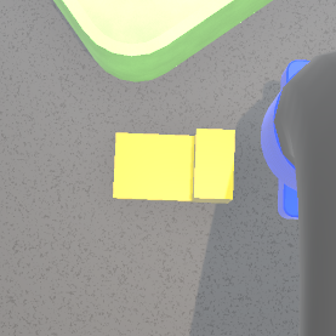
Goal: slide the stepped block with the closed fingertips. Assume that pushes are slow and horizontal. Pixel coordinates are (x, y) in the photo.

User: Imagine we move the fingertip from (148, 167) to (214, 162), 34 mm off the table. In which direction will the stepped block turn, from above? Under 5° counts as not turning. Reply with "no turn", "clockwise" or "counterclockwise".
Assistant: no turn
